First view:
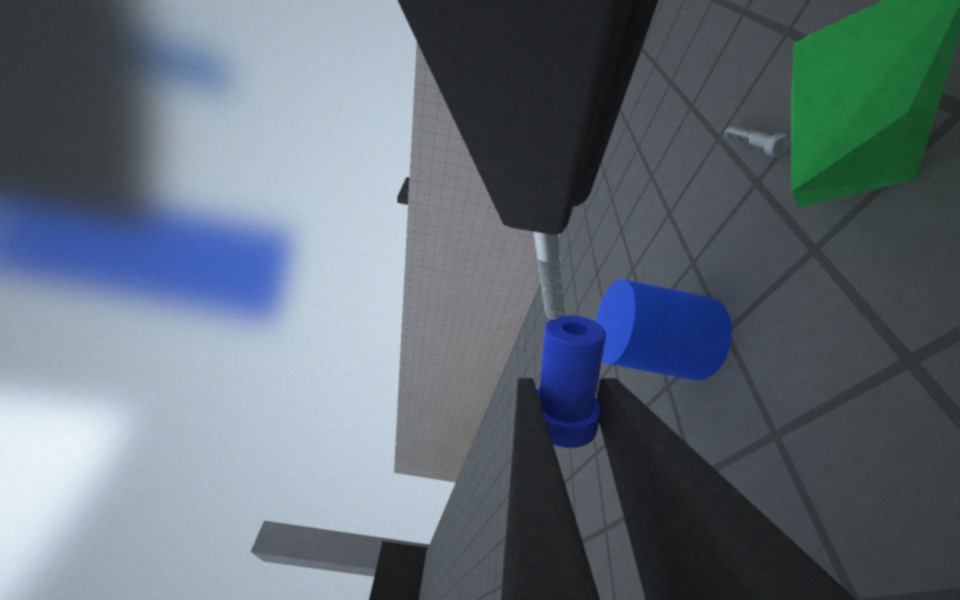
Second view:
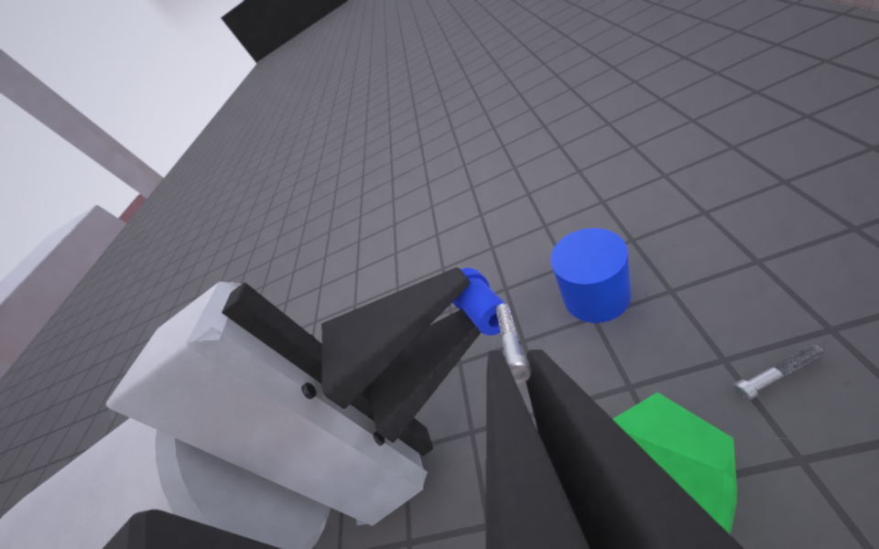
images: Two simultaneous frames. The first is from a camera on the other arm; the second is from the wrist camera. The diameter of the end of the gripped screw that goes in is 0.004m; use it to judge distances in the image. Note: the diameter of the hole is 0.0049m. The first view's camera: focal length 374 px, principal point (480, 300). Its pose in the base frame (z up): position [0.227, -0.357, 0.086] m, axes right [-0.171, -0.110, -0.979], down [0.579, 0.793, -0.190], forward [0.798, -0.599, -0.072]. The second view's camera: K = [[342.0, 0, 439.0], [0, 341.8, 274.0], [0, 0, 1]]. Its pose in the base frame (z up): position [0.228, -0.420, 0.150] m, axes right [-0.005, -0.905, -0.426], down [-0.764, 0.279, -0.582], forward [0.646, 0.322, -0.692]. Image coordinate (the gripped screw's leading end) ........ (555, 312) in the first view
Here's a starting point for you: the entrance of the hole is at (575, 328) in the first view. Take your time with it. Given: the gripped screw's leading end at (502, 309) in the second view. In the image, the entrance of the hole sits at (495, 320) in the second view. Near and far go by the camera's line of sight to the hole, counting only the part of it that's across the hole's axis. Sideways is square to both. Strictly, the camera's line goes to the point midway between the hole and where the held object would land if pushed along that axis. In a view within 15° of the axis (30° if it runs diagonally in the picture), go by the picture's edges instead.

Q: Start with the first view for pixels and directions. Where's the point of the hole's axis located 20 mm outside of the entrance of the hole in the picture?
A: (588, 225)

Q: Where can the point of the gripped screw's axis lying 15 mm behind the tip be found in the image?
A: (548, 253)

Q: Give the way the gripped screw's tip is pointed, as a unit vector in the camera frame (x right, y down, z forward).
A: [0.22, 0.70, 0.68]

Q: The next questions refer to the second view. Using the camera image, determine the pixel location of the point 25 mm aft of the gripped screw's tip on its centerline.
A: (515, 365)

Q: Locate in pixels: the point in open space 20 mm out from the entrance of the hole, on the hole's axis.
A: (532, 361)

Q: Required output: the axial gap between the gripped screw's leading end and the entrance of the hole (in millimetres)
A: 1.6 mm

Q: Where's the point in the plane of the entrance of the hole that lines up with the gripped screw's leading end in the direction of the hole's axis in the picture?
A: (500, 306)

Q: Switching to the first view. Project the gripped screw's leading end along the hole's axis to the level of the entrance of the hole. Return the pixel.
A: (554, 319)

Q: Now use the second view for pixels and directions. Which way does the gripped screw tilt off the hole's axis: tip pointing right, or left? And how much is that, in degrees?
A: right, 16.5°

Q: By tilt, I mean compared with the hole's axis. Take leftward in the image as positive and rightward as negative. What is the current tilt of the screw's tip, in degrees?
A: -16.5°

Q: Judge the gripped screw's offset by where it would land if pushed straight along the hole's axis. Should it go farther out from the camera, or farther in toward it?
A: Farther out from the camera, 3.0 mm.

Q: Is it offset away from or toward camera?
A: Toward

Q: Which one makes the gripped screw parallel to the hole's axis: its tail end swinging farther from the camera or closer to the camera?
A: farther

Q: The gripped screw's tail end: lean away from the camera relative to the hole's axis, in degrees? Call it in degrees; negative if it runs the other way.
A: -15.2

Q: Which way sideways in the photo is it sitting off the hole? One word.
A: right

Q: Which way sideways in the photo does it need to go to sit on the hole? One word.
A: left
